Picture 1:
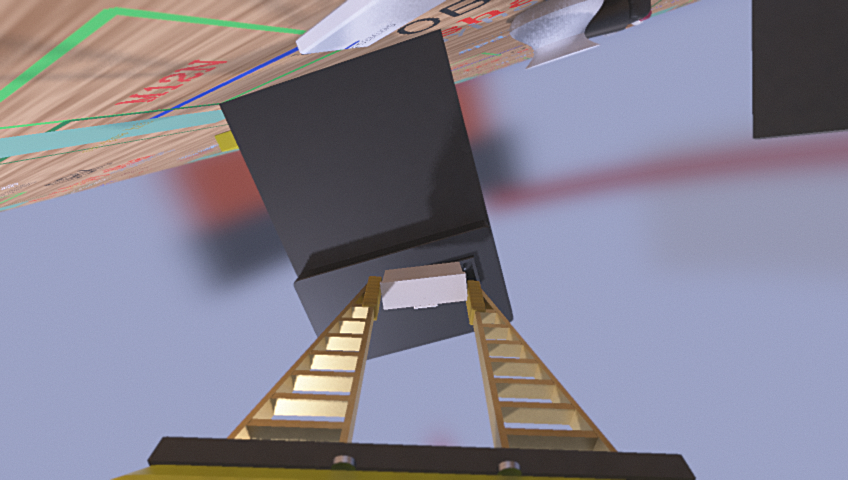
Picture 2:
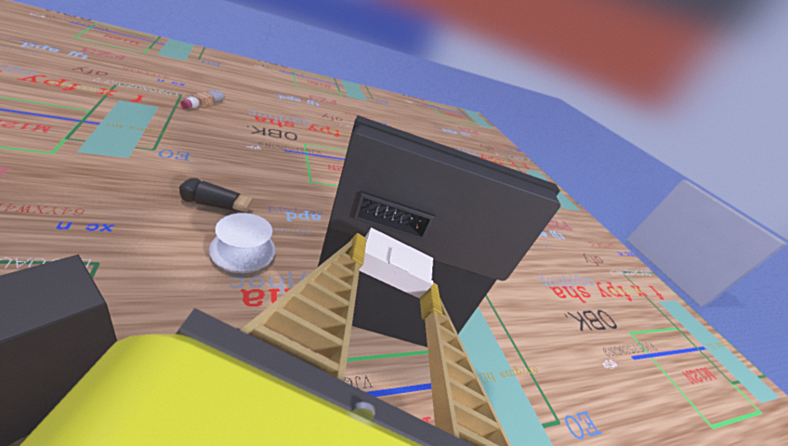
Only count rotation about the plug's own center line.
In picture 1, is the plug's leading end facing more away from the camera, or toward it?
away
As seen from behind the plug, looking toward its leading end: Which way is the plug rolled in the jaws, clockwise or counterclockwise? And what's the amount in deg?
counterclockwise, 9.6 deg
